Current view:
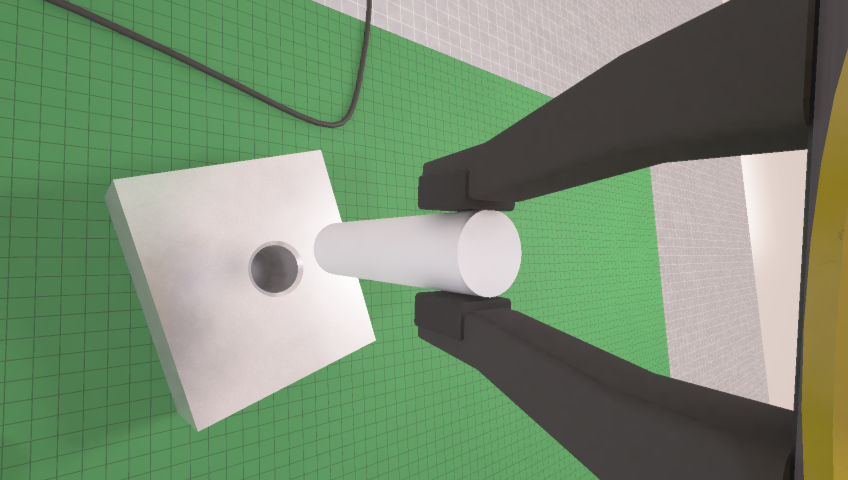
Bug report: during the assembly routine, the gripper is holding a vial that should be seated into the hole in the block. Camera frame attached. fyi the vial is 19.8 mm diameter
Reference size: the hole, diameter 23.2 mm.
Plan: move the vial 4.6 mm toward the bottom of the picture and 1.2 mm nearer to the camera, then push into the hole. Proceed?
Not yet. Tilt the vial's rear end 5° toward the top of the picture and 6° further from the camera, pivoting on its tip. Then make that move, and push it straight in.
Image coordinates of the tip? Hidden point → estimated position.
[337, 248]
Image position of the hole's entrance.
[276, 268]
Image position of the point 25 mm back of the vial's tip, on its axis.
[368, 249]
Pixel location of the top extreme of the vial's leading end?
[334, 225]
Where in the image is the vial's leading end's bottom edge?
[340, 271]
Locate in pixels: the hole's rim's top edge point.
[273, 244]
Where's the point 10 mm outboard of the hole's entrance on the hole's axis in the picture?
[285, 267]
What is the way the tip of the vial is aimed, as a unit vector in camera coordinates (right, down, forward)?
[-0.58, 0.00, 0.82]
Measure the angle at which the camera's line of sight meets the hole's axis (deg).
22
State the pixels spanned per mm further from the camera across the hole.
2.0
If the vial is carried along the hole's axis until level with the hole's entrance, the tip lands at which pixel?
[277, 258]
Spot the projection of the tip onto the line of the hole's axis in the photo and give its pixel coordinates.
[336, 261]
